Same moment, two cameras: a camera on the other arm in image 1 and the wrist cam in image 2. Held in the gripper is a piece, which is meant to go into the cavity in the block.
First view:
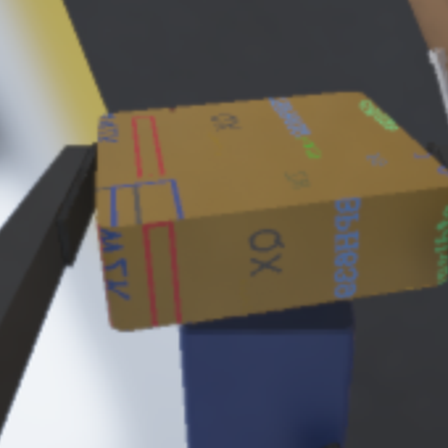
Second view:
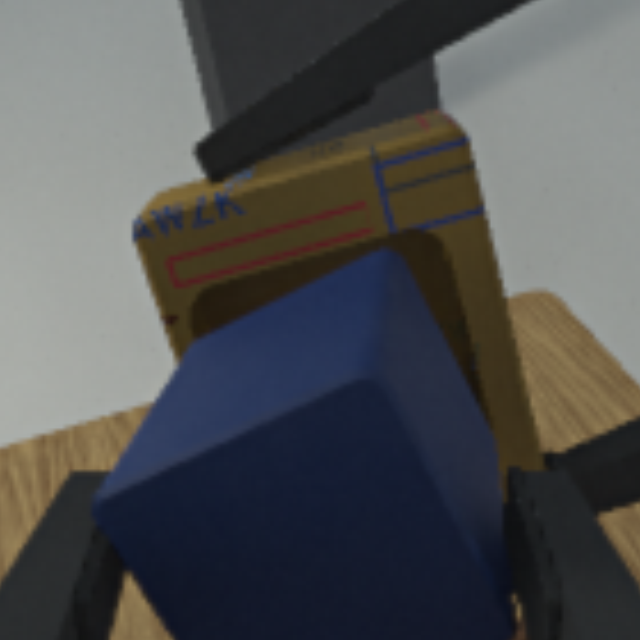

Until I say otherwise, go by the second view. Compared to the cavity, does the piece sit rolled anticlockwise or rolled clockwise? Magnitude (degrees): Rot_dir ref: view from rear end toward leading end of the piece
12 deg anticlockwise
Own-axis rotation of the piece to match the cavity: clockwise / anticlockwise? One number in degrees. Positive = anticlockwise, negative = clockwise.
-12
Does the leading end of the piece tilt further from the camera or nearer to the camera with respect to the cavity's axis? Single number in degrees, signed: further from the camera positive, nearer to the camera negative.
-1
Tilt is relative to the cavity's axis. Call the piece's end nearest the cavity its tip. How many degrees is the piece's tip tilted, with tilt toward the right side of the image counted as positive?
5°
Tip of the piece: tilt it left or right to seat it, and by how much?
Left by 5°
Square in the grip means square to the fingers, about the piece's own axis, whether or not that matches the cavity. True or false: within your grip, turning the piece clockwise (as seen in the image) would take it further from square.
False
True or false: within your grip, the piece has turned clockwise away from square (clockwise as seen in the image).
False
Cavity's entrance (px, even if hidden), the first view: (269, 232)
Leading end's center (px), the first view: (266, 273)
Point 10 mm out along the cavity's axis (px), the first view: (270, 263)
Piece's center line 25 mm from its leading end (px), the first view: (266, 339)
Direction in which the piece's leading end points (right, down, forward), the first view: [0.00, -0.89, -0.46]
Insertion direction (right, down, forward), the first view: [-0.02, -0.93, -0.38]
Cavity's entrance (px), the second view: (345, 382)
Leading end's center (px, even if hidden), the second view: (341, 400)
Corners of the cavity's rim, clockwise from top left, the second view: (179, 294), (441, 219), (502, 465), (258, 528)
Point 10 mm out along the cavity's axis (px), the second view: (346, 398)
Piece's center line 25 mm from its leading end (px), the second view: (330, 451)
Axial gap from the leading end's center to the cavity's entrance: 13.6 mm
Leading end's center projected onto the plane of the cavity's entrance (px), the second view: (340, 378)
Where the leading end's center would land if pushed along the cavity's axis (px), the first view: (265, 231)
